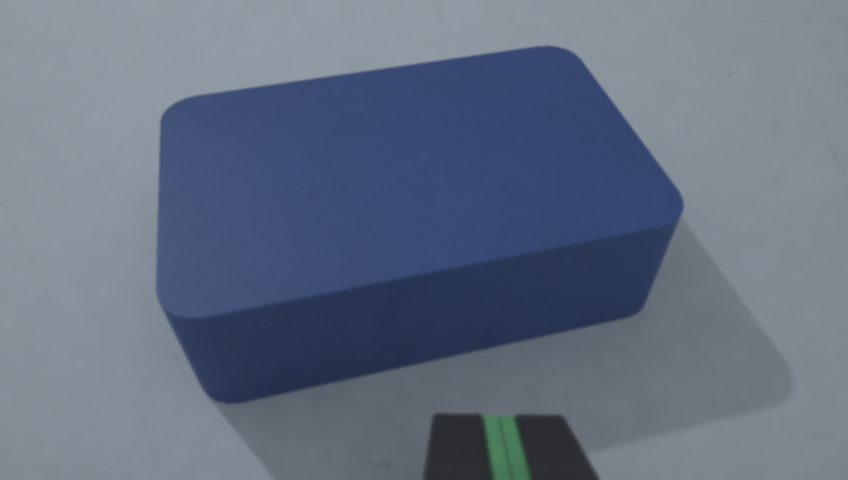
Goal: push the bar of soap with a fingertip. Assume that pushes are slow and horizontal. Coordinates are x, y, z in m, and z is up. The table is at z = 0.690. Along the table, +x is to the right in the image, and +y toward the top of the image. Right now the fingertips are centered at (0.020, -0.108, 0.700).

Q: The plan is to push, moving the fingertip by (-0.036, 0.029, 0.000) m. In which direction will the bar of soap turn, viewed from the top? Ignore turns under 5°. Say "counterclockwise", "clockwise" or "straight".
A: clockwise

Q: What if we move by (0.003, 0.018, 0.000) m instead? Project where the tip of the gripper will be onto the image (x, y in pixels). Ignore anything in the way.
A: (506, 373)

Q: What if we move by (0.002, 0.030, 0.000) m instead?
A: (494, 315)

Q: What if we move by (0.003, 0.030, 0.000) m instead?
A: (501, 314)

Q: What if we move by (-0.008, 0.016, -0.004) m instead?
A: (442, 396)
